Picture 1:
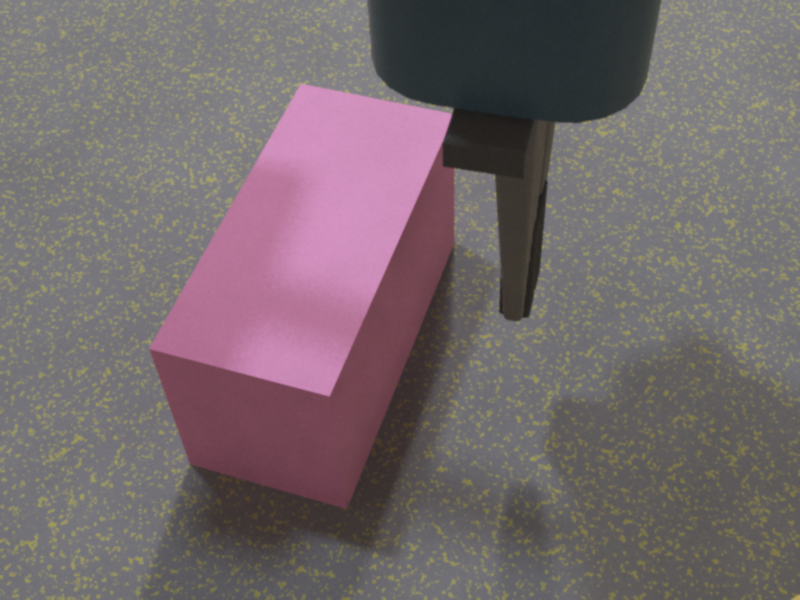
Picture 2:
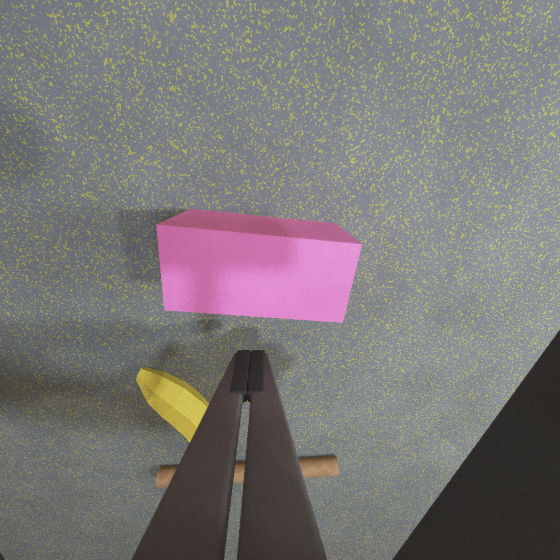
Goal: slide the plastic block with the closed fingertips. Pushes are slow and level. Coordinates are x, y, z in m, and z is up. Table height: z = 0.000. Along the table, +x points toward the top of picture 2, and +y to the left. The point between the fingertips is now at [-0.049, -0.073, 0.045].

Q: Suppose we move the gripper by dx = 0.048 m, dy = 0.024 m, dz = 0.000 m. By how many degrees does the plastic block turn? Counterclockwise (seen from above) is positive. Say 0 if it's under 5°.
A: -20
